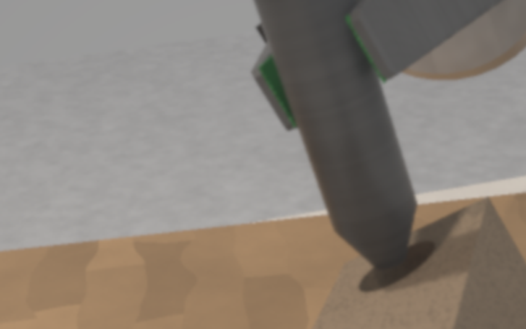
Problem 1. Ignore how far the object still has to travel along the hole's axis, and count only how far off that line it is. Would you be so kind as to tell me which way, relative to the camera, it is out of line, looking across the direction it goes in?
Toward the camera
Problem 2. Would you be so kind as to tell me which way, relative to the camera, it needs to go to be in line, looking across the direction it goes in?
Away from the camera
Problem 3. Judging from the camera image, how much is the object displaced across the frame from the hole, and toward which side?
0.8 mm toward the left
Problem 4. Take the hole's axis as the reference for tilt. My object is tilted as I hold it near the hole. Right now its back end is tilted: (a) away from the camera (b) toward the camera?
b
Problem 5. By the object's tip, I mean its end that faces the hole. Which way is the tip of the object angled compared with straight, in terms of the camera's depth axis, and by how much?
Away from the camera, 7.4°
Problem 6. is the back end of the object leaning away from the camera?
no
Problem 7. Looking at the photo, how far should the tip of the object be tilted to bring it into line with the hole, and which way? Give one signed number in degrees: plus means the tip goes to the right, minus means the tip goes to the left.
12.1°
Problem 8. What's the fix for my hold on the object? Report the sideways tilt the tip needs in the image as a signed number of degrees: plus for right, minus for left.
12.1°
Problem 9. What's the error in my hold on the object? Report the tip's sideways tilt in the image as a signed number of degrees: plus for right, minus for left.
-12.1°
